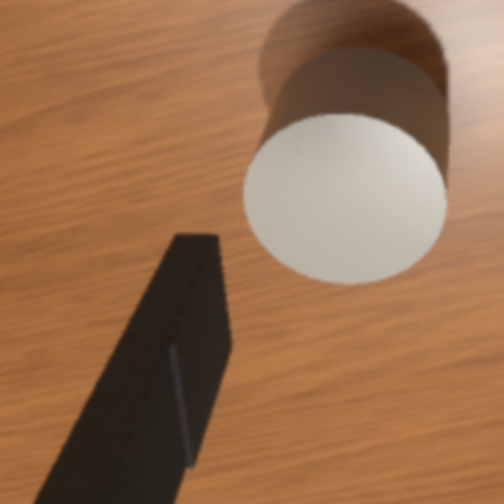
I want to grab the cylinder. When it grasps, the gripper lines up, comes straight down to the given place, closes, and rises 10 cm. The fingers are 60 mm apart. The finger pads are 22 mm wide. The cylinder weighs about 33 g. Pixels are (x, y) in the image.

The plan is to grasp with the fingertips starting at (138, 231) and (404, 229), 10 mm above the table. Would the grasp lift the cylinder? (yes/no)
no
